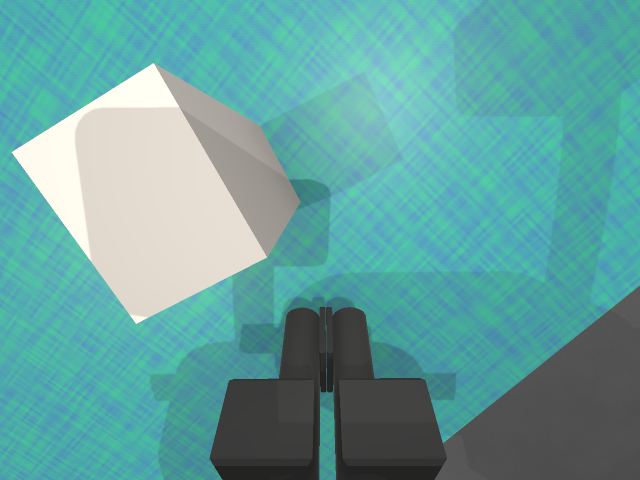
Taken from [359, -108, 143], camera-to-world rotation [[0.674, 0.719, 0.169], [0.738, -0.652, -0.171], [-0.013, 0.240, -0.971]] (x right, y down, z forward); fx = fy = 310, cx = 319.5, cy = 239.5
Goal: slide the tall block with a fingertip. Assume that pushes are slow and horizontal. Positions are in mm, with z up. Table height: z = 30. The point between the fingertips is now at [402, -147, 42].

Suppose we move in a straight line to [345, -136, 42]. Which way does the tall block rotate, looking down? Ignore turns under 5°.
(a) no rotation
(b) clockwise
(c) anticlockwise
b

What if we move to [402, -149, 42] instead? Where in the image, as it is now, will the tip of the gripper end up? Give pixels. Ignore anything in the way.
[322, 332]

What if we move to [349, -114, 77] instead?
[267, 145]
